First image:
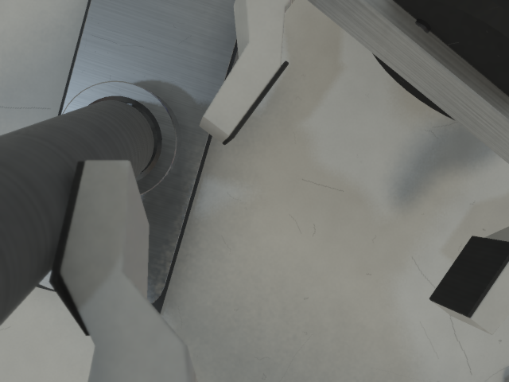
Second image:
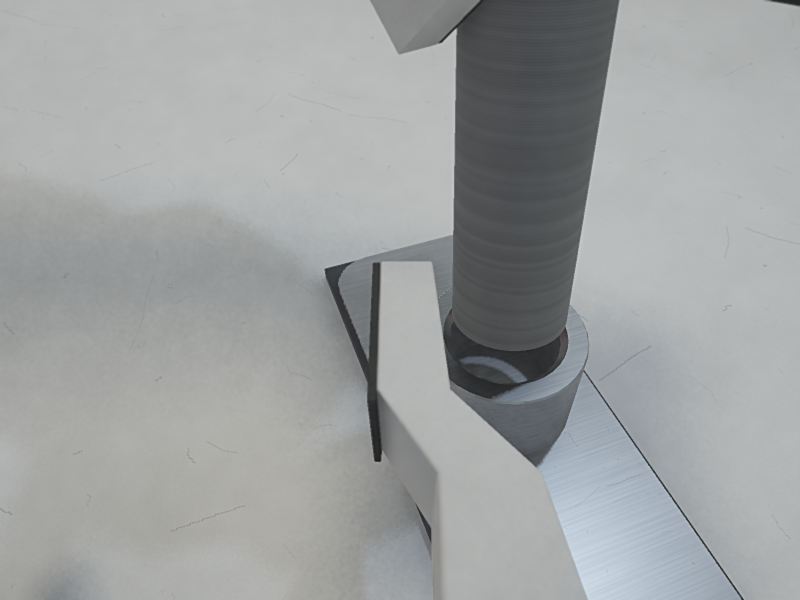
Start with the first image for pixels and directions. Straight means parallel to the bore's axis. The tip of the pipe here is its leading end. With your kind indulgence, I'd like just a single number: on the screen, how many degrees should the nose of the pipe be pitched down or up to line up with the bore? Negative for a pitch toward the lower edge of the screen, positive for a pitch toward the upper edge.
-8°
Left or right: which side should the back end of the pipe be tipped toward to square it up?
Right
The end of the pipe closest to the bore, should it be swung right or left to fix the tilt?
It should be swung left.
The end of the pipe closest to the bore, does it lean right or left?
It leans right.
